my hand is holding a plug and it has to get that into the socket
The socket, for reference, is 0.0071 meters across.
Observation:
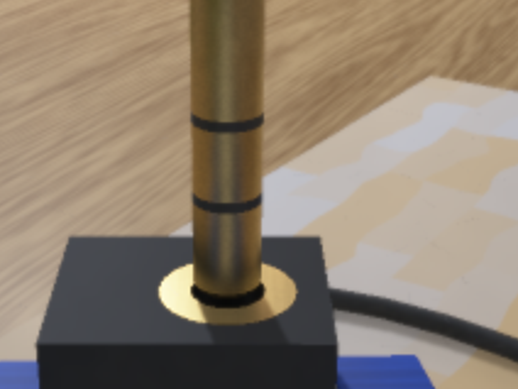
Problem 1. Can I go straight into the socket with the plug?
Yes. It's lined up and straight, so guide it straight in.
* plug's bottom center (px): (227, 287)
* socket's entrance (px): (227, 290)
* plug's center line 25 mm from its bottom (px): (227, 24)
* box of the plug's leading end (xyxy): [203, 276, 250, 298]
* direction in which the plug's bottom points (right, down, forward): [0.00, 0.91, 0.42]
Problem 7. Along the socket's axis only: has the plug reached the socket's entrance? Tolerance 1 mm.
yes
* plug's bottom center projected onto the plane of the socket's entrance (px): (227, 291)
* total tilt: 0°
